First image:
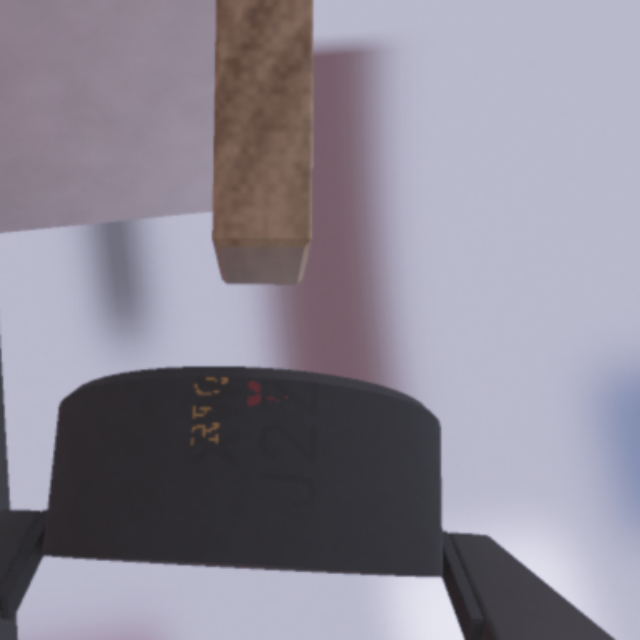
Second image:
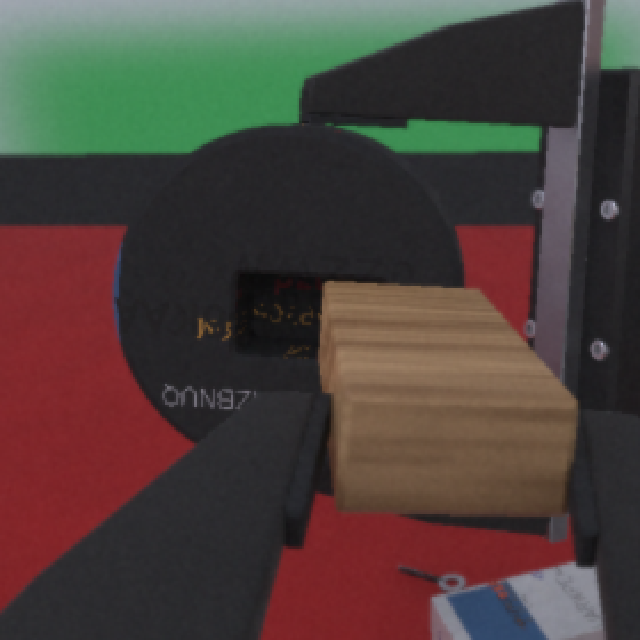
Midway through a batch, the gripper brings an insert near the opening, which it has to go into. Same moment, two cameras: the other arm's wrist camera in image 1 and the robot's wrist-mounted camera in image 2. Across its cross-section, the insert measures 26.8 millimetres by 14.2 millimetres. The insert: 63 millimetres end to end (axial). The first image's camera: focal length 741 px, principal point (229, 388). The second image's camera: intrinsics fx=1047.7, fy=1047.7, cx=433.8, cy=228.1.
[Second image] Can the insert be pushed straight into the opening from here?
Not yet. Tilt the insert's back end 10° left and 3° up in the image, pivoting on its tip. Shift the insert 18.4 mm left and 2.7 mm down in the image. Then guide it straight in.
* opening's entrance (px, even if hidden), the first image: (233, 407)
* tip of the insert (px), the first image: (261, 267)
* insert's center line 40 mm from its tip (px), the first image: (264, 26)
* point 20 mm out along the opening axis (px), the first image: (239, 301)
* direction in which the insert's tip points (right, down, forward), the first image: [-0.02, 1.00, -0.08]
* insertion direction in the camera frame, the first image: [-0.05, 0.97, -0.24]
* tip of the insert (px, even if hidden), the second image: (399, 325)
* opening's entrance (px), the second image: (309, 318)
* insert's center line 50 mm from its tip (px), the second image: (442, 420)
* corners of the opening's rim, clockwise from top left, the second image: (235, 272), (386, 281), (382, 364), (232, 355)
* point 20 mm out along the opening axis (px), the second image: (291, 341)
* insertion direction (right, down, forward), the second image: [0.03, -0.10, 0.99]
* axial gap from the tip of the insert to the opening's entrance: 18.9 mm
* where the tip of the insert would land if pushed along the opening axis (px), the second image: (406, 305)
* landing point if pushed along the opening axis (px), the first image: (256, 383)
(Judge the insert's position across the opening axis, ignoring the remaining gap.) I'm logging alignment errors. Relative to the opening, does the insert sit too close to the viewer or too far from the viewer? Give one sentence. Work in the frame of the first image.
It sits too close to the viewer.
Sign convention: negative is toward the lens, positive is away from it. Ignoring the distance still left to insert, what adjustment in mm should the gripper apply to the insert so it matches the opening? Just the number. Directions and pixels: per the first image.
18.2
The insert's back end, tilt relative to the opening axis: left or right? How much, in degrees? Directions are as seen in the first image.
left, 2°
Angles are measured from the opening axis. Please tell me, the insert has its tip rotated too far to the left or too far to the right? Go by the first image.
Too far to the right.
